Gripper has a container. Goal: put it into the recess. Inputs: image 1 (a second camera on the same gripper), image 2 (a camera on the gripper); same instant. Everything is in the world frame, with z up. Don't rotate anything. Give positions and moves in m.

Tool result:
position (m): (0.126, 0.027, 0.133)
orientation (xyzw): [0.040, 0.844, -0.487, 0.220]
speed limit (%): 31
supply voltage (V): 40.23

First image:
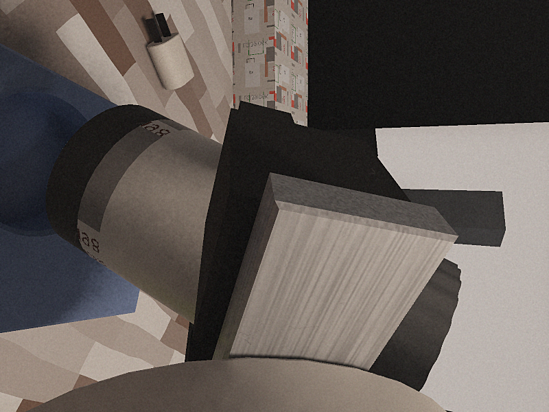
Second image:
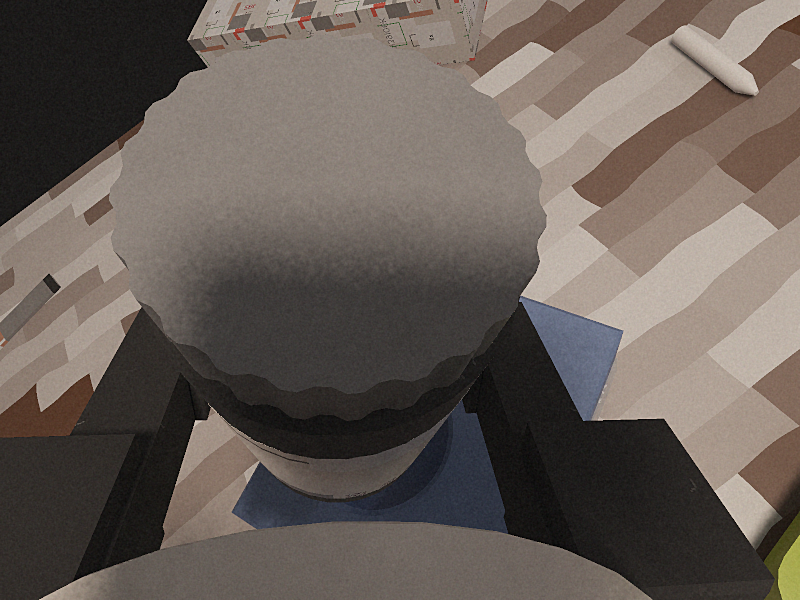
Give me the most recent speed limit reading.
31%
